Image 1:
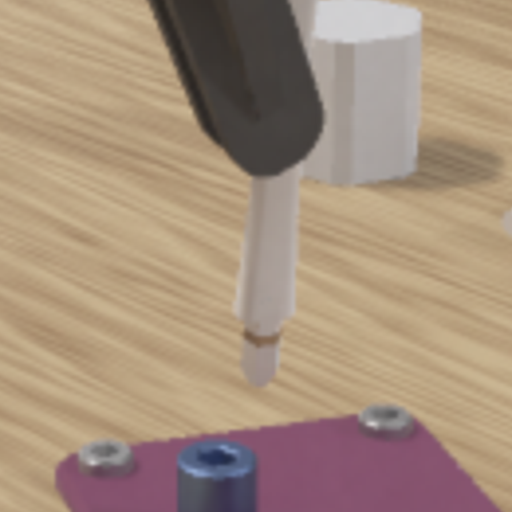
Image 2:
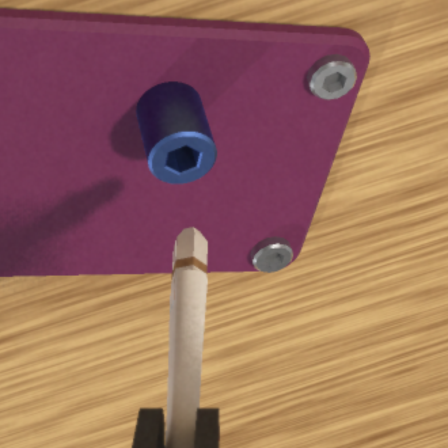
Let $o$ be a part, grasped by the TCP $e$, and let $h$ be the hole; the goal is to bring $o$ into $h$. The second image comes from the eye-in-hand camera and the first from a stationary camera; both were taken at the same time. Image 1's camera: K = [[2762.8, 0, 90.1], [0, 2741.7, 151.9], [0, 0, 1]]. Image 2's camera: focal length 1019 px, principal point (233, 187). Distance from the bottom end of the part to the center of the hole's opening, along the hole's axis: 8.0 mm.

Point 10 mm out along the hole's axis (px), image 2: (199, 217)
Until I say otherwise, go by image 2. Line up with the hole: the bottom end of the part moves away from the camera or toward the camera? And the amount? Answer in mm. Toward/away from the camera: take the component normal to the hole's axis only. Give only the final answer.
Toward, 4.4 mm
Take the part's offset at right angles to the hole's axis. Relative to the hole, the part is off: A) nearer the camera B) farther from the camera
B
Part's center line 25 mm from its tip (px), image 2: (183, 401)
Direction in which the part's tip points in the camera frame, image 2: [0.00, -0.65, 0.76]
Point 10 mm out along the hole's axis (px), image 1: (217, 370)
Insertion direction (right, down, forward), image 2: [-0.22, -0.68, 0.70]
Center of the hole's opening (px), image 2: (183, 160)
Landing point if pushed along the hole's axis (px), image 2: (179, 187)
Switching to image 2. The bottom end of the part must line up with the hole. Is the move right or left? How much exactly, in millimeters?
Right, 1.4 mm
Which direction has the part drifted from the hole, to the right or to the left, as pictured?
It has drifted to the left.
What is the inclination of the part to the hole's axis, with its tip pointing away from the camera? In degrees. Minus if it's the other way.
6
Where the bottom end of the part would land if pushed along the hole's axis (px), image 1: (257, 449)
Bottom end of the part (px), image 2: (191, 233)
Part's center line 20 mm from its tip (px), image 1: (271, 226)
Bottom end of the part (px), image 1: (258, 381)
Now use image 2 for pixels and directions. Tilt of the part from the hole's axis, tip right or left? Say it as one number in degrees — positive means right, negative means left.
12
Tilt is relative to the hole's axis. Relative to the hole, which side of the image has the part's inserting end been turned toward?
Right
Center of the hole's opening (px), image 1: (217, 456)
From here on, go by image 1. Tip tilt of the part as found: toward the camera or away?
As found, the tip is tilted 13° away from the camera.
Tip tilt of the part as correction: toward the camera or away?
As correction, the tip should be tilted 13° toward the camera.
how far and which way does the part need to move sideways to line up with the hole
4.3 mm left
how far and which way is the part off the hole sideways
4.3 mm right
